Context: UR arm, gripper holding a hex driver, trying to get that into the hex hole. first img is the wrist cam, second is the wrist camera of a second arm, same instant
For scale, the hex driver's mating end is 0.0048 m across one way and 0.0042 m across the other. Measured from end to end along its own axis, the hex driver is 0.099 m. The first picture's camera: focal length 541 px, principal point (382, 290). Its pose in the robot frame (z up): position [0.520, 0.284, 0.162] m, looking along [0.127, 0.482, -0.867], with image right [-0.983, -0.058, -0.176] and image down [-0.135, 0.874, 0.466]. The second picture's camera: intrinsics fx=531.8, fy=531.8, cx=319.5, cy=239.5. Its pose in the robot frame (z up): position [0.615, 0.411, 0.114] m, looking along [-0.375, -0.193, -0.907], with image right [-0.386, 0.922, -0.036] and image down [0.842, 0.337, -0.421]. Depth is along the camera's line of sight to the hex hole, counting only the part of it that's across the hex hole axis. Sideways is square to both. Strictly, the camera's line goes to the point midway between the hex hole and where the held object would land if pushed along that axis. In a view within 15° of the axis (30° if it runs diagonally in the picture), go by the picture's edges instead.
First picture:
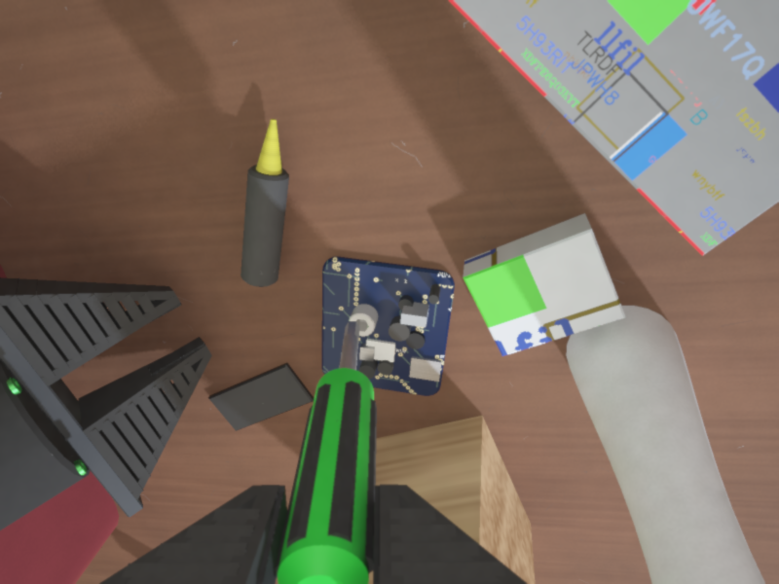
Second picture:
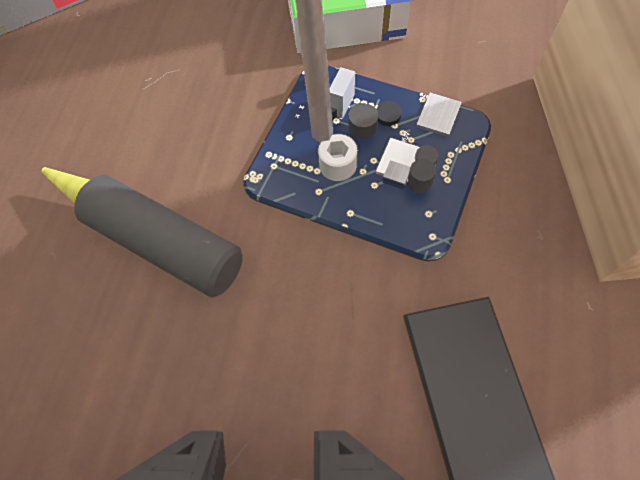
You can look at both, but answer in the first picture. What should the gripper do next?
Tilt the hex driver's back end 7 deg to the left and 10 deg away from the viewer, pivoting on its tip. Turn it 4 deg clockwise, as seen from its back end. Shift the hex driver 2.5 mm to the right and 2.3 mm away from the viewer. Then slide it straight in.
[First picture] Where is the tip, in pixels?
(352, 326)
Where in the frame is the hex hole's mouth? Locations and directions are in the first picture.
(361, 325)
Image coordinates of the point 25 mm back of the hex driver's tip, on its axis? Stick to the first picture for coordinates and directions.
(348, 364)
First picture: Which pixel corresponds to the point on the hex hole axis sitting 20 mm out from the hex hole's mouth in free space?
(347, 359)
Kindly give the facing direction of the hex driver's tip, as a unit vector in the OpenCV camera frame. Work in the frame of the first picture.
[0.00, -0.37, 0.93]
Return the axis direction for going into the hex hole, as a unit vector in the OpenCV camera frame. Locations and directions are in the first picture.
[0.18, -0.47, 0.87]
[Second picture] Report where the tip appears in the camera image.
(322, 135)
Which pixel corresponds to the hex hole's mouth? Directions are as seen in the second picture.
(337, 149)
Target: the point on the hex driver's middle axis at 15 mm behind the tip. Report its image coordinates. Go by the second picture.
(316, 80)
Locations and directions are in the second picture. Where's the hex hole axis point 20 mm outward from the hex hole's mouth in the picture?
(337, 91)
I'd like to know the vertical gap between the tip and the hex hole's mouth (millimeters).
6.0
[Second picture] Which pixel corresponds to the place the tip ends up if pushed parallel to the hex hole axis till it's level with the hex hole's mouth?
(323, 151)
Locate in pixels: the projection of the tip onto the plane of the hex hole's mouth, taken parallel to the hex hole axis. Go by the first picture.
(356, 317)
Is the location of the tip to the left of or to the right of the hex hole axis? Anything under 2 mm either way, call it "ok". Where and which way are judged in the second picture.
left
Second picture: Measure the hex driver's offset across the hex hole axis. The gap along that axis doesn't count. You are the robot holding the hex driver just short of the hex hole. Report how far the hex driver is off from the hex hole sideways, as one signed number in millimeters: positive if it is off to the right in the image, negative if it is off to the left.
-3.3 mm
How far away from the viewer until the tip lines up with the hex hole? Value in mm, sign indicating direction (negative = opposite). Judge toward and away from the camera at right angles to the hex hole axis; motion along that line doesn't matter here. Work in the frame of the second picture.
0.4
